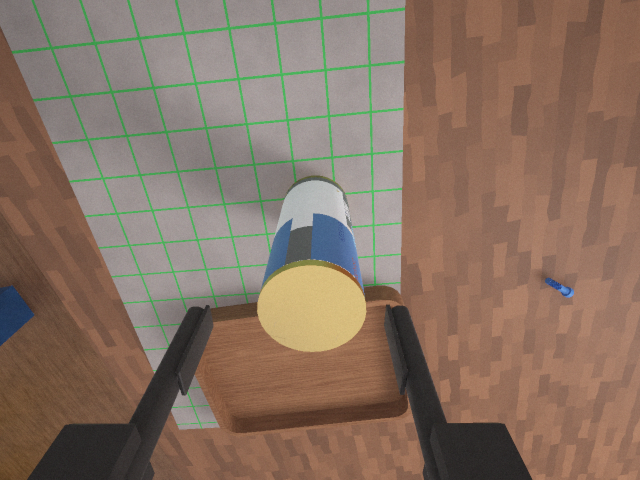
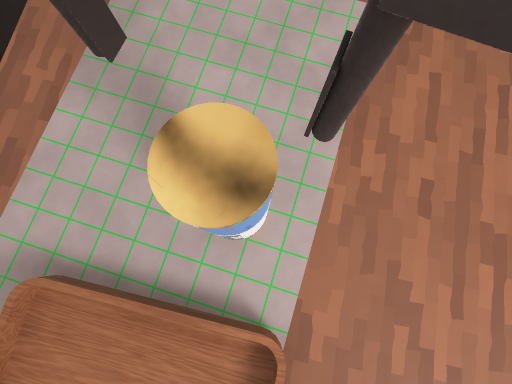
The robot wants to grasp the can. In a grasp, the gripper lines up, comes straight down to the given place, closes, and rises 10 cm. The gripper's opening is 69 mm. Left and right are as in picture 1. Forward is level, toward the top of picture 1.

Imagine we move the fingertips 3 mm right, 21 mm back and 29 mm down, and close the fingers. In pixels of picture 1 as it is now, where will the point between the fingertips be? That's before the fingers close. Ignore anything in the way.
(307, 309)

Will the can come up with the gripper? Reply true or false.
true
